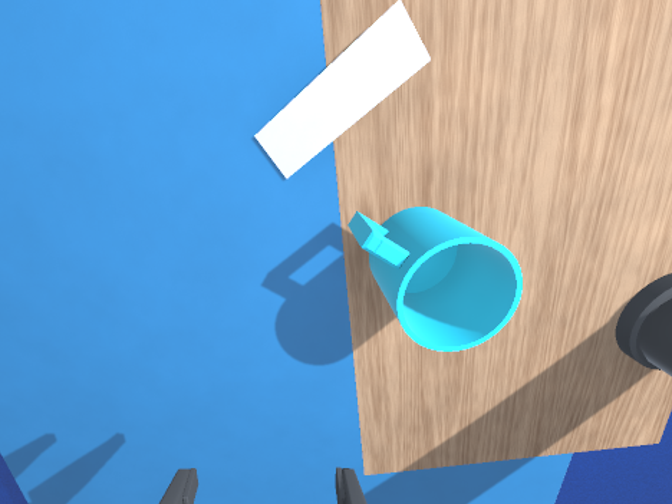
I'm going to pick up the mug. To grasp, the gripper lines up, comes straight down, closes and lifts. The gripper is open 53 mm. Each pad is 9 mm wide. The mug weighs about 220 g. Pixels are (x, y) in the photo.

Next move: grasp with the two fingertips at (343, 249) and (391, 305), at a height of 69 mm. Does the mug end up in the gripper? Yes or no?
No
